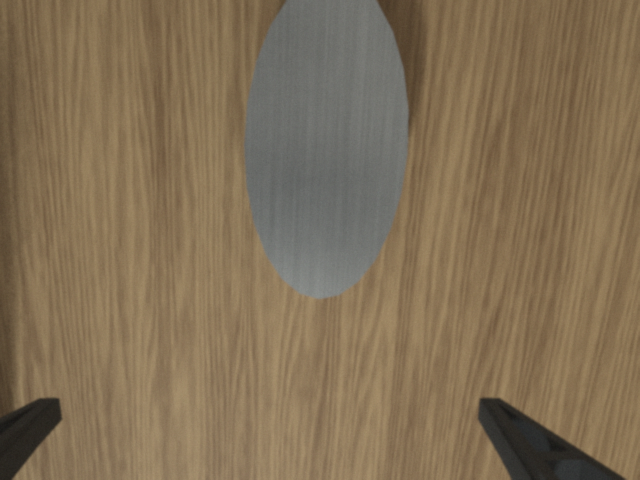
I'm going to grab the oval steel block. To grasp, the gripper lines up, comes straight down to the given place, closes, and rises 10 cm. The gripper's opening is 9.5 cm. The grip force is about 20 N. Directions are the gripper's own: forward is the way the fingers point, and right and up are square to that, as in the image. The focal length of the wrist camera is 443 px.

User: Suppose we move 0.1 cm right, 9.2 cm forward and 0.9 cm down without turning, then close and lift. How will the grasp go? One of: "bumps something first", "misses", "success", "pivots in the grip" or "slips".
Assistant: misses

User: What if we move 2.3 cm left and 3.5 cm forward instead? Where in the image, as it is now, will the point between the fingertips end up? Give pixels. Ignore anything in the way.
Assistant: [205, 341]

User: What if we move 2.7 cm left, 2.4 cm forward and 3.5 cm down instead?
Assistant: [188, 466]

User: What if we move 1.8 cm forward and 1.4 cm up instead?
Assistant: [276, 320]

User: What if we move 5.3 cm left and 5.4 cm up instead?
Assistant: [1, 168]

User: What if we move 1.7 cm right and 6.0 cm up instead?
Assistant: [349, 141]
